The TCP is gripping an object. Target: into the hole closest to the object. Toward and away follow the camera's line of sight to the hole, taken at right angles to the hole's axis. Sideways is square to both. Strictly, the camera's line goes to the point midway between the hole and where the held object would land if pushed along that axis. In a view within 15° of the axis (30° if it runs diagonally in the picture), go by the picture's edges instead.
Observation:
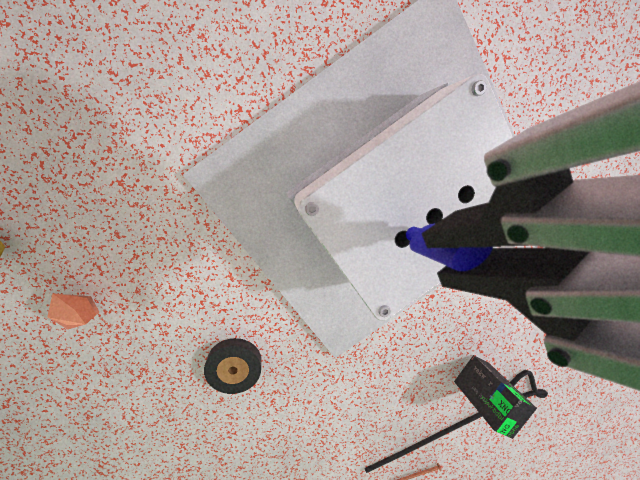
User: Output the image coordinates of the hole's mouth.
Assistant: (403, 239)

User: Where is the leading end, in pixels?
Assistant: (413, 233)

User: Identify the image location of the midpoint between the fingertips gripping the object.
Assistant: (449, 248)

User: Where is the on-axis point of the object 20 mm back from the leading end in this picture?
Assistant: (433, 240)

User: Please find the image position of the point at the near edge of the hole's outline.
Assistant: (396, 235)

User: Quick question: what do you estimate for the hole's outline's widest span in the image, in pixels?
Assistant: 17

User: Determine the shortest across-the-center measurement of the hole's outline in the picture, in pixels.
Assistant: 15

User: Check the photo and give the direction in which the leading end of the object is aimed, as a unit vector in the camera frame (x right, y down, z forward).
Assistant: [-0.10, -0.17, 0.98]

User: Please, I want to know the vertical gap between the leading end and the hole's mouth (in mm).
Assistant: 3.0

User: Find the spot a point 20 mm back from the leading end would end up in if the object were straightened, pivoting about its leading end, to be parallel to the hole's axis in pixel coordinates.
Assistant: (435, 245)

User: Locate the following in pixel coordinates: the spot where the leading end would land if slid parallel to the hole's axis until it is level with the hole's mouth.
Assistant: (410, 232)

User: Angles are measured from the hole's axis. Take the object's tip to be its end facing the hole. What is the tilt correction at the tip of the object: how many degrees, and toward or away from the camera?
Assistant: 5° toward the camera

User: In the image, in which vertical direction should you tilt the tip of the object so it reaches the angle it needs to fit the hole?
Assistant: Up

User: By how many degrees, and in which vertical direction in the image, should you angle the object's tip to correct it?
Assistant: 4° up
